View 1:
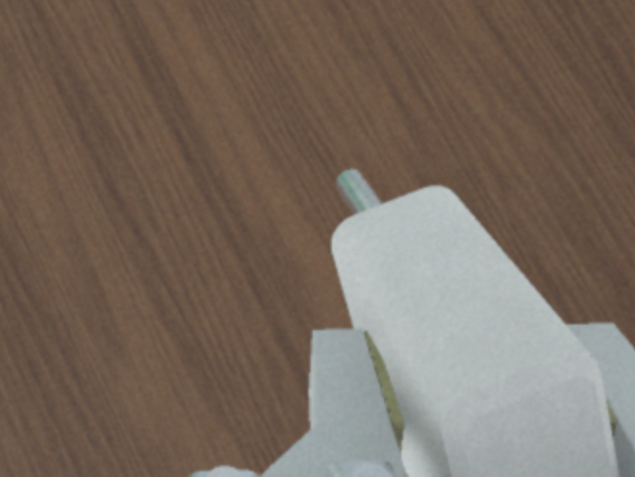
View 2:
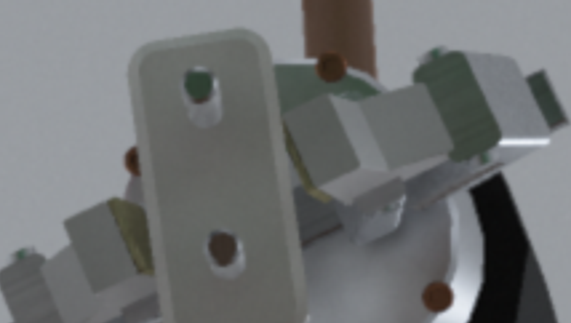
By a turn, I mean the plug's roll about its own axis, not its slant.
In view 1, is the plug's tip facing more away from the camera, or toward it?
away
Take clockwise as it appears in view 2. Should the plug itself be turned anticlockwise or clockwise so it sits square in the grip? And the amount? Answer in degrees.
anticlockwise, 16 degrees
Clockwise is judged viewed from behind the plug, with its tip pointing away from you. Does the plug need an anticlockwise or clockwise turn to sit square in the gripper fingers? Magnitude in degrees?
clockwise, 16 degrees
